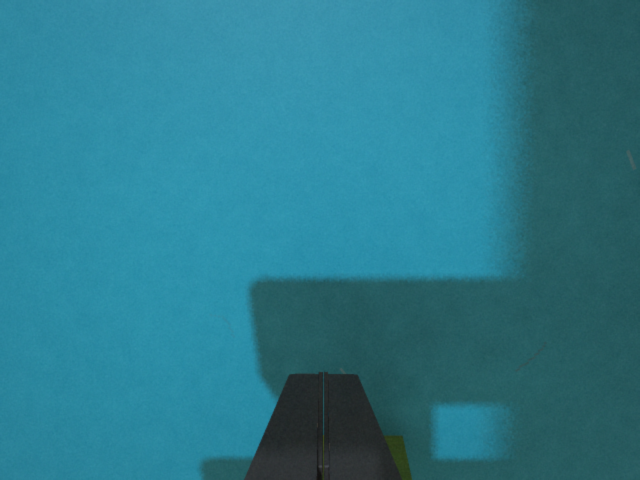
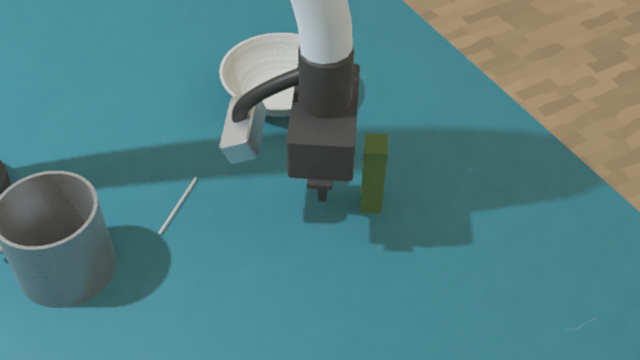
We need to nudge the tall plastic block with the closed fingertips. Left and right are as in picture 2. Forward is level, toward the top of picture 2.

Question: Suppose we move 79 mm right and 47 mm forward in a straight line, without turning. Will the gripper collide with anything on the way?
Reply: Yes
